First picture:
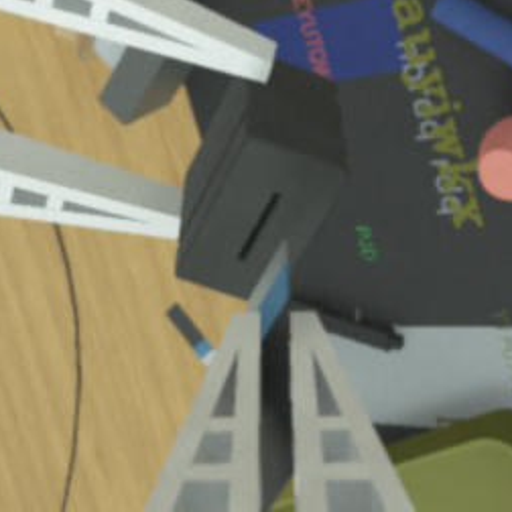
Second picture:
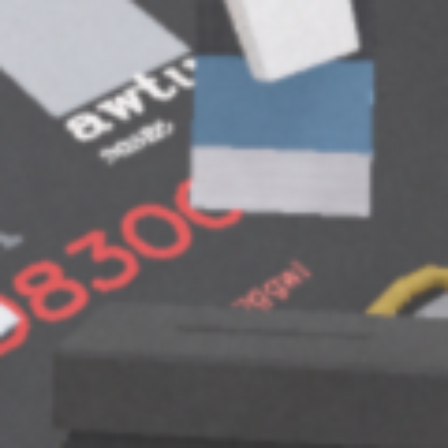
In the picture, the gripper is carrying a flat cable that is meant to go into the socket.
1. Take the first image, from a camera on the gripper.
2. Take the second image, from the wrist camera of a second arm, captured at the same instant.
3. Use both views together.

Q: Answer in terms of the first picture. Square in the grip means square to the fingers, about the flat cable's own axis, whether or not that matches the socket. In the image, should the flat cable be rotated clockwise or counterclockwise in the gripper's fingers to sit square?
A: counterclockwise

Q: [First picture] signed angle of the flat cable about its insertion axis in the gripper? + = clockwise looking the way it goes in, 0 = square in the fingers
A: +24°

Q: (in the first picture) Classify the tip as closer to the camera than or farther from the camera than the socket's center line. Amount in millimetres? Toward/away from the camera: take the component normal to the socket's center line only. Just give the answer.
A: Farther, 0.6 mm

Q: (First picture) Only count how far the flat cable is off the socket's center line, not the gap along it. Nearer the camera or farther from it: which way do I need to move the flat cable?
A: Nearer the camera.

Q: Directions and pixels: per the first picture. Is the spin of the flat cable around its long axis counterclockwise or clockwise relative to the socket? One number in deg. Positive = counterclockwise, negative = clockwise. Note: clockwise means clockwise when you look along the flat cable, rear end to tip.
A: 0

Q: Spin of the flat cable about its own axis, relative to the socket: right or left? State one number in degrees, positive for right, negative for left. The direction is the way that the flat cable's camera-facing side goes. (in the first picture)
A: 0

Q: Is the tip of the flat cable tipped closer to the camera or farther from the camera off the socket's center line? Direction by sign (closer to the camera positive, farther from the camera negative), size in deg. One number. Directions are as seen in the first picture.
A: +1

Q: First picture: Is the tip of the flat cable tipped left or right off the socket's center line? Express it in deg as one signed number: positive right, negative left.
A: -1
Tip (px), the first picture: (266, 272)
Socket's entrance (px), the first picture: (259, 227)
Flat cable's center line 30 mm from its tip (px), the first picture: (272, 489)
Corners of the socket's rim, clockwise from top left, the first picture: (274, 193), (281, 195), (244, 261), (237, 258)
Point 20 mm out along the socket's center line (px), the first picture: (258, 343)
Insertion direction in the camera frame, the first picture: [0.01, -0.47, 0.88]
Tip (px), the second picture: (279, 211)
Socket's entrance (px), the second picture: (271, 332)
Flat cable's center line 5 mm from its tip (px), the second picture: (281, 134)
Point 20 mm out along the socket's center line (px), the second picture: (276, 25)
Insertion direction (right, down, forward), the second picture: [-0.02, 1.00, 0.06]
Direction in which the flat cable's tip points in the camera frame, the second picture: [-0.03, 1.00, 0.04]
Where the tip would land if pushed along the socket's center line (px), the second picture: (277, 329)
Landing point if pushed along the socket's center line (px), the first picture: (265, 231)

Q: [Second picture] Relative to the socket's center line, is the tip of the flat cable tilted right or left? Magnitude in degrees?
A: Left, 1°
